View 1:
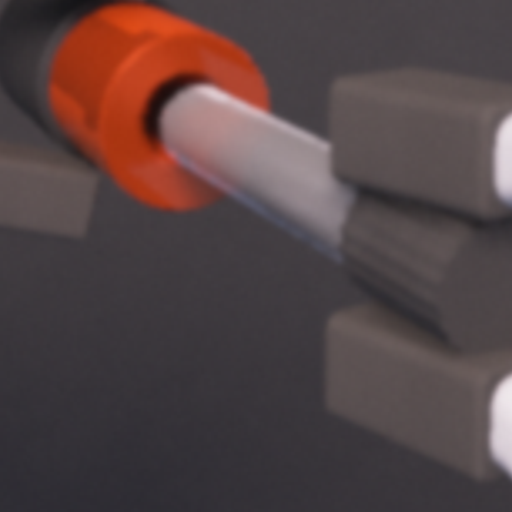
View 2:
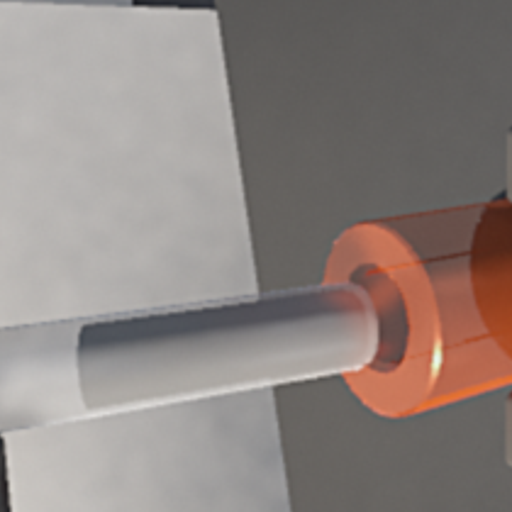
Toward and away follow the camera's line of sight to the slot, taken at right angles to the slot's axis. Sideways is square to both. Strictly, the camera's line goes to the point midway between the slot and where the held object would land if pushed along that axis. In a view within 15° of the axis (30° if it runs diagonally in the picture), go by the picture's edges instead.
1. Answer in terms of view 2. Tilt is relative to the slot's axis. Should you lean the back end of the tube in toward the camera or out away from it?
toward

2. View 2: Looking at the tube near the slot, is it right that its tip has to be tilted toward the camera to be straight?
No

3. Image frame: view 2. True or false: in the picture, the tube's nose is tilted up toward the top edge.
False

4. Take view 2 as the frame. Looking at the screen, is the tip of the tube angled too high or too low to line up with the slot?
Too low
